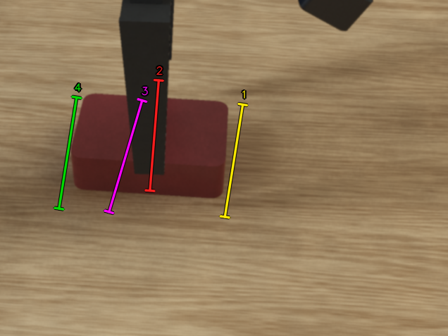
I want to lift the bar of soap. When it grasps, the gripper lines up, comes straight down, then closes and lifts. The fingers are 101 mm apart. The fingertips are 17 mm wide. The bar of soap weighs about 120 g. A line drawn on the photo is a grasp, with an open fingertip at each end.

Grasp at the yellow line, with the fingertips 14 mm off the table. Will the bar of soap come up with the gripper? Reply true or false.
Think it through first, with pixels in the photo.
Open fingertips: (224, 216) and (242, 104)
Way in: clear.
The fingers overlap it by 13 mm from their tips.
They only catch its edge, so the first finger pushes it aside.
Answer: false
